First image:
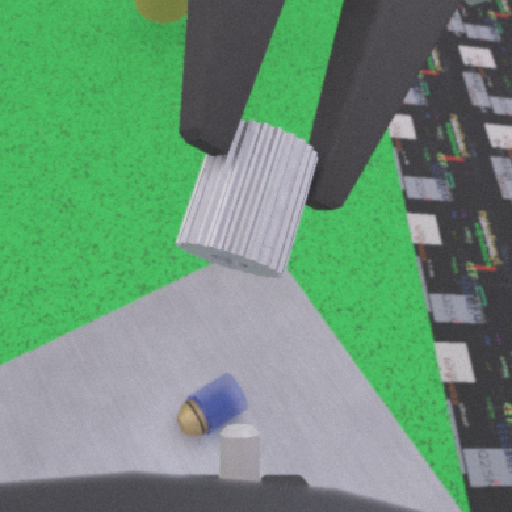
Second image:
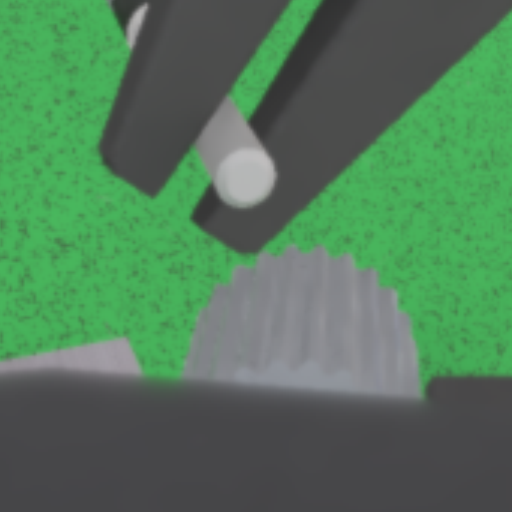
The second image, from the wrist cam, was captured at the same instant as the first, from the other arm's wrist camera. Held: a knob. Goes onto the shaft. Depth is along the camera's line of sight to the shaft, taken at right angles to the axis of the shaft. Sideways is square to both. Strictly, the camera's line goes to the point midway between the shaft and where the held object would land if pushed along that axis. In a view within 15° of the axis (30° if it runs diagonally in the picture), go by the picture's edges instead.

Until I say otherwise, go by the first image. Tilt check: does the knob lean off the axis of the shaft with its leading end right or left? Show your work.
Leading end at (229, 260)
20 mm back along its center line: (264, 148)
If it were straight, that would be at (230, 140)
The difference has a component of 34.5 px right
At about 5.95 px/mm, that's 34.5 / 5.95 = 5.8 mm
Its tail end leans asin(5.8 / 20) = 17° that way, so its leading end points left
So: left
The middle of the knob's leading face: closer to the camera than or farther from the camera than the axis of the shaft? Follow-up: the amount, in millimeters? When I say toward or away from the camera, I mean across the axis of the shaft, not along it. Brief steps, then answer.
The first image: leading end at (229, 260), shaft at (239, 427)
The second image: leading end at (303, 357), shaft at (247, 181)
Let g be the gap along the axis, d the offset away from the first image's camera, and s the offset to the right in the first image
s ≈ -1.8 mm
In the first image it looks 25.2 mm out along the axis: 0.98 g + 0.21 d = 25.2
In the second image it looks -3.2 mm across the axis (right is positive): -0.89 d - 0.45 s = -3.2
Solving: g = 24.7 mm, d = 4.5 mm
So: farther, 4.5 mm
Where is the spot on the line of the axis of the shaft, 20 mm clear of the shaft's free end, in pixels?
(240, 290)
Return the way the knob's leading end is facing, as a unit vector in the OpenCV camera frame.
[-0.28, 0.92, -0.26]
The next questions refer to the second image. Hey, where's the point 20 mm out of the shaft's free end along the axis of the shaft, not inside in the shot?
(301, 272)
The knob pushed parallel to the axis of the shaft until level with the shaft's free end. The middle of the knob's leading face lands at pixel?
(237, 230)
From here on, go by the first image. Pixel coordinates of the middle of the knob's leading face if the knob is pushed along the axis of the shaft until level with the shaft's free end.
(227, 420)
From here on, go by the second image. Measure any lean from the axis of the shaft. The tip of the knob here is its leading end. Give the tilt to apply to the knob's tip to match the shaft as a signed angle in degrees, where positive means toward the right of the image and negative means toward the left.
-13°
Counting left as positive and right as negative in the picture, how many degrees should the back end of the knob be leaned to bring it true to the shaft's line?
-13°
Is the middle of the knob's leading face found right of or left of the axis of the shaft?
left
